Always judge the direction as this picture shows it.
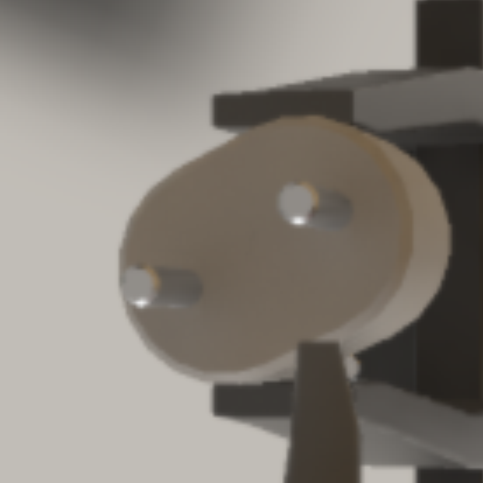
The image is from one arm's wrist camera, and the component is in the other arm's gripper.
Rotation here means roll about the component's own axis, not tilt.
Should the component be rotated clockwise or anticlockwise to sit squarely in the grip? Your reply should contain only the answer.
Clockwise
